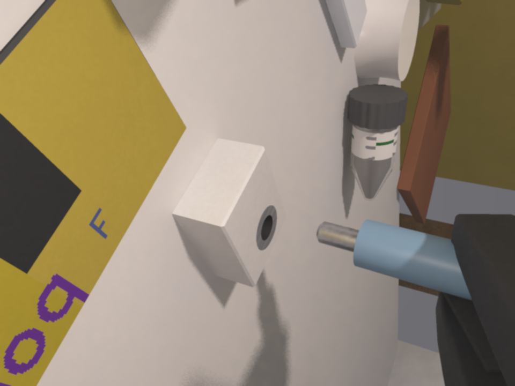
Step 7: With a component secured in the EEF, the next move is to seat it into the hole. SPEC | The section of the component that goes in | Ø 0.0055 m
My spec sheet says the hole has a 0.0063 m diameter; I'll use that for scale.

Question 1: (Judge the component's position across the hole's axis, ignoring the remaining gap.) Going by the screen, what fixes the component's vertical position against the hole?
Bring it lower

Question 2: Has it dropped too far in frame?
No

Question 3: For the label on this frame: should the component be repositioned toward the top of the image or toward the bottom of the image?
Bottom

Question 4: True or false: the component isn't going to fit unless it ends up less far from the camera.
True

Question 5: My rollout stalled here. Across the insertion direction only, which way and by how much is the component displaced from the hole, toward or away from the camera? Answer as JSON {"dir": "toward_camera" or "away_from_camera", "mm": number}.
{"dir": "away_from_camera", "mm": 10.3}

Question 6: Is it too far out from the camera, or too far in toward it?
Too far out from the camera, 10.3 mm.

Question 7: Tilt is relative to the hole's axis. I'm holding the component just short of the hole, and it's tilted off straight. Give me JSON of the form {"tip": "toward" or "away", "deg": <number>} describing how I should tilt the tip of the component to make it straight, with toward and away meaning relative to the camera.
{"tip": "toward", "deg": 3}
